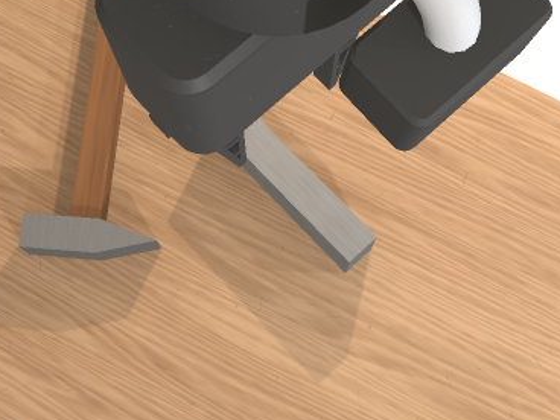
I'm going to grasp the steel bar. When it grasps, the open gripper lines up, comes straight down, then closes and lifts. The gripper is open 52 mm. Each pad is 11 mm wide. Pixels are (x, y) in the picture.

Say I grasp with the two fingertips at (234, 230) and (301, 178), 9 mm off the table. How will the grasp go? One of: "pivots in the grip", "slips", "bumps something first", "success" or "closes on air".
bumps something first
